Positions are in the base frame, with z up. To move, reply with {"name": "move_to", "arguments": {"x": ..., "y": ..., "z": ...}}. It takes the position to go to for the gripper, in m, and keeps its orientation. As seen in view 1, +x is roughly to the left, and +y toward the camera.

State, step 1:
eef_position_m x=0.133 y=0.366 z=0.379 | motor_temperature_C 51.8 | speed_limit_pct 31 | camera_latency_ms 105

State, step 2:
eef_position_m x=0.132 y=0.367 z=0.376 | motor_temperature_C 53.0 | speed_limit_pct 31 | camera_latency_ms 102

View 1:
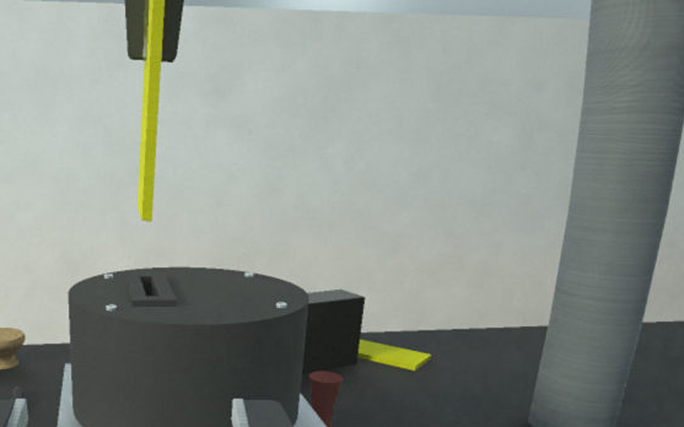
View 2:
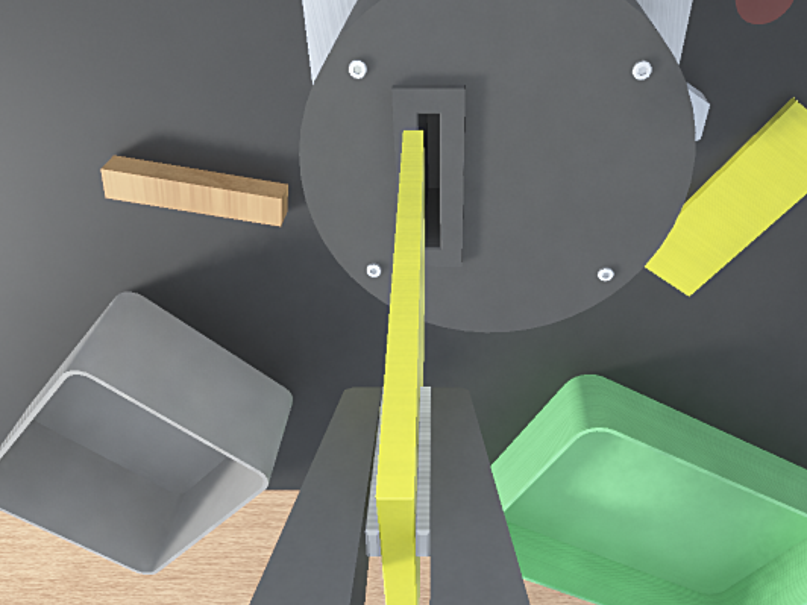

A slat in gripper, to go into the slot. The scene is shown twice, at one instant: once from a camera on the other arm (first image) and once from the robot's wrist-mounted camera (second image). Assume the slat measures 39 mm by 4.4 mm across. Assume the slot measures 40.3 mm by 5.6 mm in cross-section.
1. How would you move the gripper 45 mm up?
{"name": "move_to", "arguments": {"x": 0.132, "y": 0.367, "z": 0.421}}
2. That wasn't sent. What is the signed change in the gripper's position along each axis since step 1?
x=-0.001 y=0.001 z=-0.003
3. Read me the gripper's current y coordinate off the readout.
0.367
